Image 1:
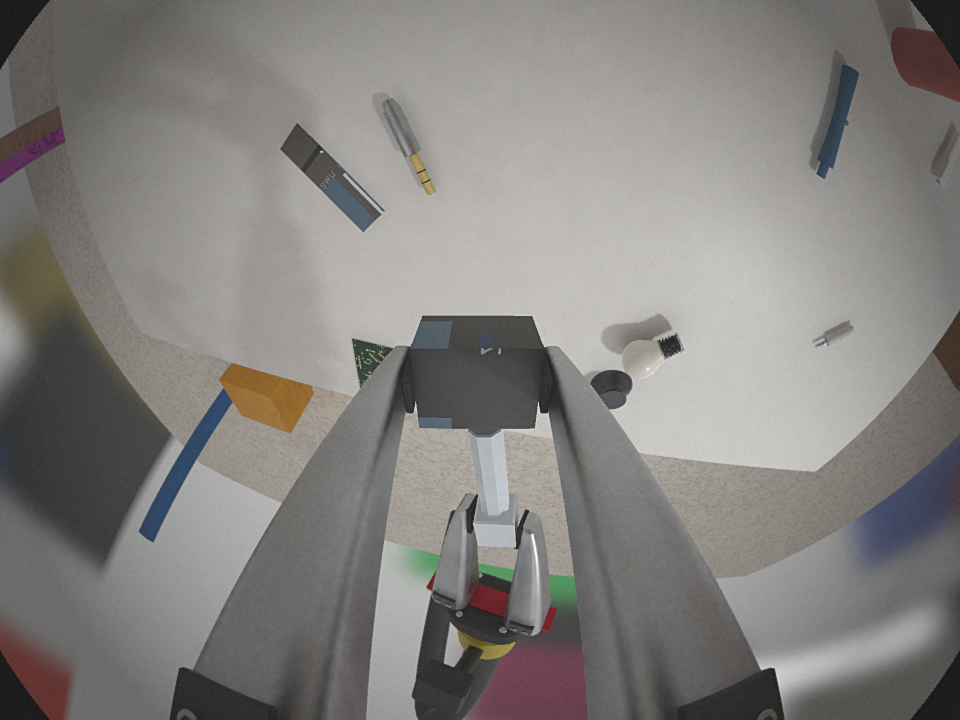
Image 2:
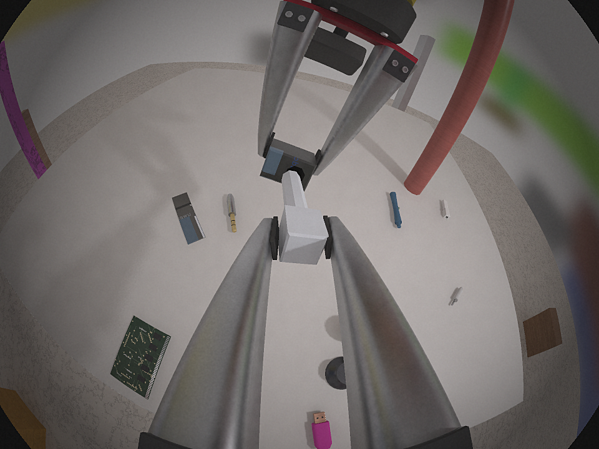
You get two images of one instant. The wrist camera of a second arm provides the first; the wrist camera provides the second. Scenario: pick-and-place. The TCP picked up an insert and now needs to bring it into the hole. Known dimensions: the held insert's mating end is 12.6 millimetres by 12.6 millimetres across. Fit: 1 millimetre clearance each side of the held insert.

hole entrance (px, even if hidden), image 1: (494, 406)
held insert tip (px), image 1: (485, 425)
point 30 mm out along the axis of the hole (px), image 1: (492, 464)
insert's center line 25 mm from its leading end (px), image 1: (490, 470)
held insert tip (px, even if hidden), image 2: (290, 178)
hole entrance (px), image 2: (294, 175)
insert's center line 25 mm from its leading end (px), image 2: (293, 195)
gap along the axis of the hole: 8.5 mm
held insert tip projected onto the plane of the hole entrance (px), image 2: (290, 173)
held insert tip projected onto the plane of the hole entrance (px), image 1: (485, 407)

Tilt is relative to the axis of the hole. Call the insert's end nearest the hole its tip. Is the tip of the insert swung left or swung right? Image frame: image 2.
It's swung left.

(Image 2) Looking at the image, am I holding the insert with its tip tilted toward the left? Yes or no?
Yes

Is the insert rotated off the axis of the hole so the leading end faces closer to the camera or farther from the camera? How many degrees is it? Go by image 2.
2 degrees closer

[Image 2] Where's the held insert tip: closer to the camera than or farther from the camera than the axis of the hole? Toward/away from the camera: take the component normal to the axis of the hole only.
closer

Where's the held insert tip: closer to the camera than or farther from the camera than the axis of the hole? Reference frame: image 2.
closer
